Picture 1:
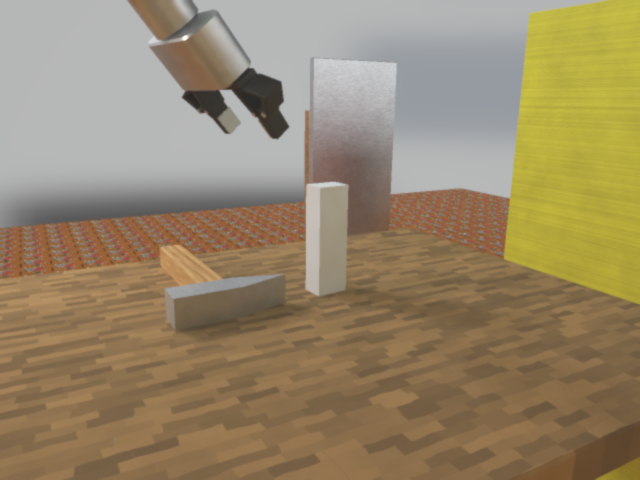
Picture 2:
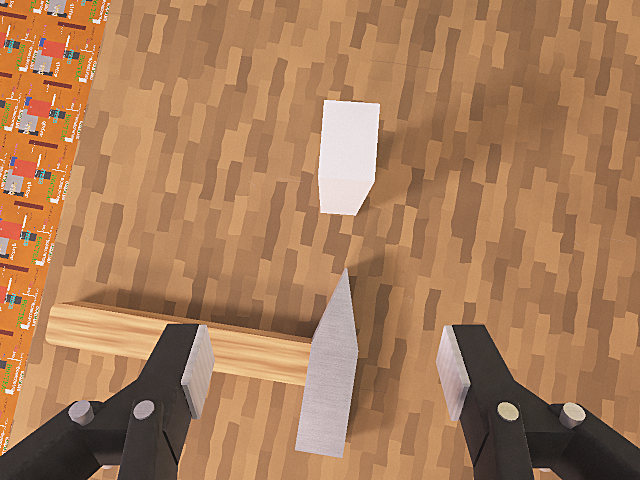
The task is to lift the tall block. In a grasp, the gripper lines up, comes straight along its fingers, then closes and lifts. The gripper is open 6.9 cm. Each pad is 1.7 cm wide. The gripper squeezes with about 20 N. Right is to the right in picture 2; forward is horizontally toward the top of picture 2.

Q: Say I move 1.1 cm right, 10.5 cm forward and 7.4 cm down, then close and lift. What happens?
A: It's held firmly, and lifts cleanly.

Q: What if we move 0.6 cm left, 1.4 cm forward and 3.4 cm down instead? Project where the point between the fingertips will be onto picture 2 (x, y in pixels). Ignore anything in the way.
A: (310, 291)

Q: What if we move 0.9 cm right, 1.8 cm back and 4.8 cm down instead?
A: (346, 368)
